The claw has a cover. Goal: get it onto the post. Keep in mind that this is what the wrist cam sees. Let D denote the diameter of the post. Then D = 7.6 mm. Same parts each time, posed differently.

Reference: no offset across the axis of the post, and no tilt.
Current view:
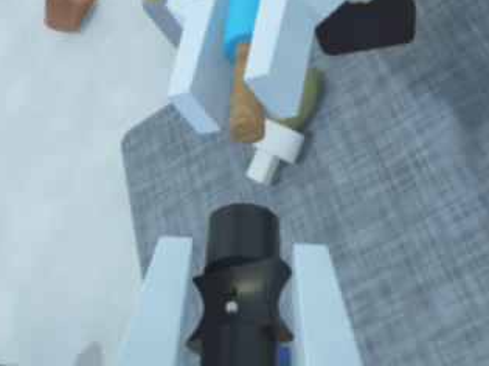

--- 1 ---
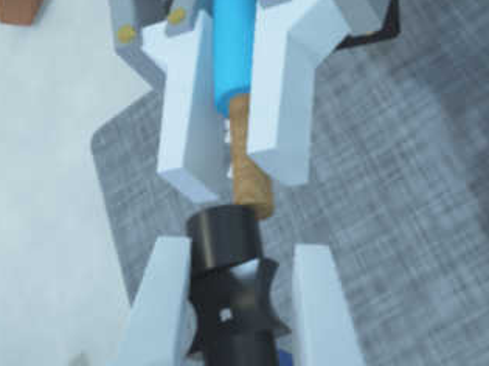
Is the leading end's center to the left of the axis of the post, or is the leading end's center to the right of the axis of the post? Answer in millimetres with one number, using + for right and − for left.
-6.4
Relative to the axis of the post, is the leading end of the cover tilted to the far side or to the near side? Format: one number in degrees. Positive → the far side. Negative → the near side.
-5
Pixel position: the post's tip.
[254, 212]
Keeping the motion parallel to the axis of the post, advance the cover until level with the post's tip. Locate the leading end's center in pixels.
[220, 214]

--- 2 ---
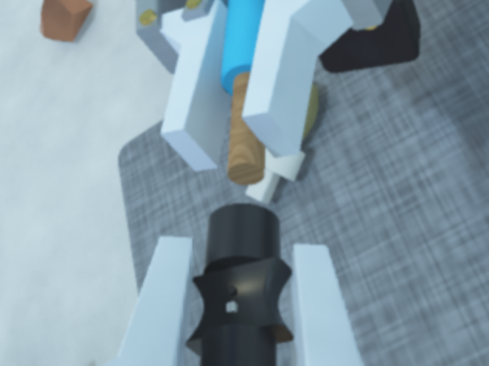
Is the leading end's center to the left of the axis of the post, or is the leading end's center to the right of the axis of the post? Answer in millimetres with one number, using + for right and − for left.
0.0
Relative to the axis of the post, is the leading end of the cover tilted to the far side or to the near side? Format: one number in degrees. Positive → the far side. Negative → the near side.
0
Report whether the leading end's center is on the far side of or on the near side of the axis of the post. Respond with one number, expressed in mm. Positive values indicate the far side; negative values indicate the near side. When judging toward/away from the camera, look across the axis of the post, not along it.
0.0
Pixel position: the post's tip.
[246, 174]
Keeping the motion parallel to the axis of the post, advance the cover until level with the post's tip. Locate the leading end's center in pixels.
[246, 174]

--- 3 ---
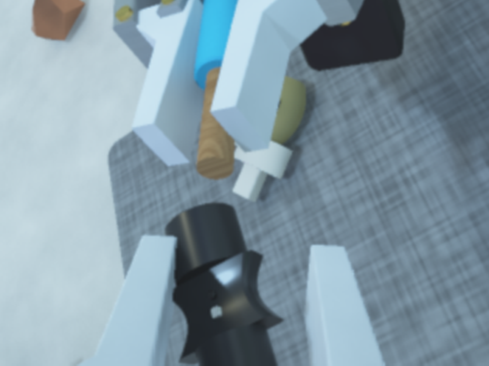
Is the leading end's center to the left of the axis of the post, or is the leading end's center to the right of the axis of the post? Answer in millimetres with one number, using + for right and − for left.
-1.9
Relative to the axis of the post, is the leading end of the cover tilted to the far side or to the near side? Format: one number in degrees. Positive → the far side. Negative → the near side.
-6
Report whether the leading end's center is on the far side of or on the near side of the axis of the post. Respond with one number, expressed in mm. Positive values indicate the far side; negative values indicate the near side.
-1.0
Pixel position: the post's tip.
[214, 168]
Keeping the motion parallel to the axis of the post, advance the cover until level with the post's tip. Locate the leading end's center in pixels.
[205, 164]

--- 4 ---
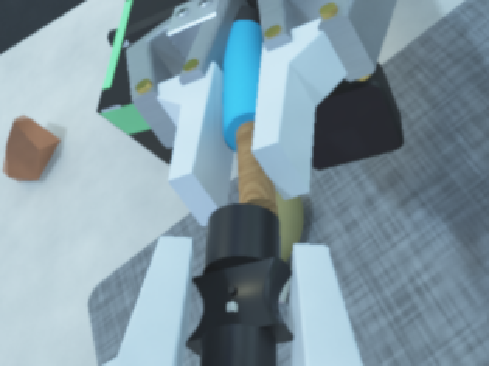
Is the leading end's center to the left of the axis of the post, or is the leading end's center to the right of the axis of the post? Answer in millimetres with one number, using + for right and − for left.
-3.0
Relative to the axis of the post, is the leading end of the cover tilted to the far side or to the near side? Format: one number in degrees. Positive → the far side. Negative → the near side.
-14
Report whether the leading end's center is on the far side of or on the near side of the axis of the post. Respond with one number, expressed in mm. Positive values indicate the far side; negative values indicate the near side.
-3.2
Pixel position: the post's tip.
[258, 212]
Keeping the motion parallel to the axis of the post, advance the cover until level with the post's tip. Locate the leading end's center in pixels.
[242, 201]

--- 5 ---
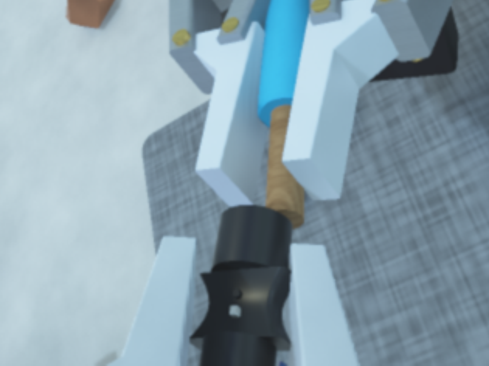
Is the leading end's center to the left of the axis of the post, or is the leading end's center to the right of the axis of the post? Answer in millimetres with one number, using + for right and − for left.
-5.3
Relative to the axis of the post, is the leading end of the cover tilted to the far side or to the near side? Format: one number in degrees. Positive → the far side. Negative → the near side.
-3
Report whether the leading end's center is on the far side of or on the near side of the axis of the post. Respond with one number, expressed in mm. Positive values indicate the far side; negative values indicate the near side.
-2.8
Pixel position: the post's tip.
[284, 220]
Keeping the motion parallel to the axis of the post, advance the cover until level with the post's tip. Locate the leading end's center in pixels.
[257, 210]

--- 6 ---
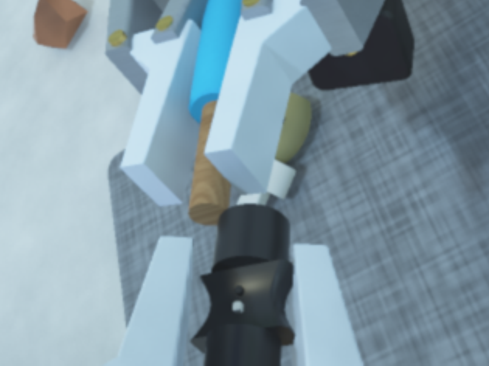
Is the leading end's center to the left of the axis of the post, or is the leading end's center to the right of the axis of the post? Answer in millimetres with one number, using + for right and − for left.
8.7
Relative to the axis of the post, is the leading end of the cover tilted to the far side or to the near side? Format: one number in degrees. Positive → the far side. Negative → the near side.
0
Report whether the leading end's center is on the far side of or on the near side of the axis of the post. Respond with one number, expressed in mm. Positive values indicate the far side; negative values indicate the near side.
1.1
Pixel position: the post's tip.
[208, 214]
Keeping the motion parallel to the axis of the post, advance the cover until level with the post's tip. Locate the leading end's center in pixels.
[254, 221]

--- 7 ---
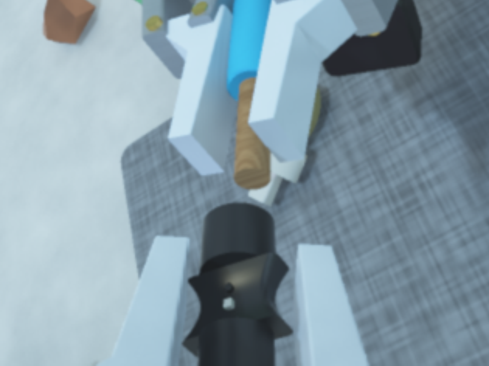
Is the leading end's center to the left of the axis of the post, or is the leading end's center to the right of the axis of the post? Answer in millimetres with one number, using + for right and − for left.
-2.3
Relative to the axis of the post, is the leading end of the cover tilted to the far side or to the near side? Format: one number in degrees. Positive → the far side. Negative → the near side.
4
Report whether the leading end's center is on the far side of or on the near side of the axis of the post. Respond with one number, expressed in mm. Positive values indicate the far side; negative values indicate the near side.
-2.1
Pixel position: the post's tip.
[252, 179]
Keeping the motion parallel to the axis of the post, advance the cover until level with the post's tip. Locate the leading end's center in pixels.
[241, 172]
